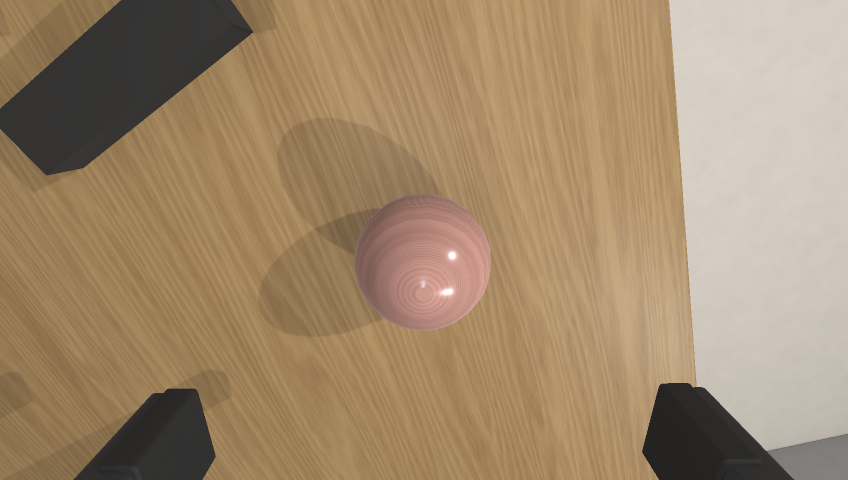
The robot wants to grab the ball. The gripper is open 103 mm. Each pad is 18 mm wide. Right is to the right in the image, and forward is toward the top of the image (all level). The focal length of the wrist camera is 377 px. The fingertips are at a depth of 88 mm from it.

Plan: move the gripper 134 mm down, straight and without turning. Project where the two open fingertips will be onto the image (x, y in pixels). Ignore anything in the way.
(334, 232) and (515, 230)

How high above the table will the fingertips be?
7 mm

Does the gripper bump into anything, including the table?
No

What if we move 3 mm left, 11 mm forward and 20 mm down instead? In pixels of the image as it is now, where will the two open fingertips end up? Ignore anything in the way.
(228, 335) and (606, 331)

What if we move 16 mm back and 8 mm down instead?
(236, 444) and (619, 440)

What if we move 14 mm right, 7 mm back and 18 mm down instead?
(295, 391) and (656, 387)

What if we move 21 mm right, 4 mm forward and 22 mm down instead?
(319, 348) and (680, 344)

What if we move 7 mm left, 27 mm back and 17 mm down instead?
(232, 447) and (573, 443)

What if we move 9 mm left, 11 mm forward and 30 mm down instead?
(224, 314) and (571, 311)

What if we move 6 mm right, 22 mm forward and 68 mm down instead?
(308, 236) and (576, 233)

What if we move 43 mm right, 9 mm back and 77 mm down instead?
(405, 296) and (642, 293)
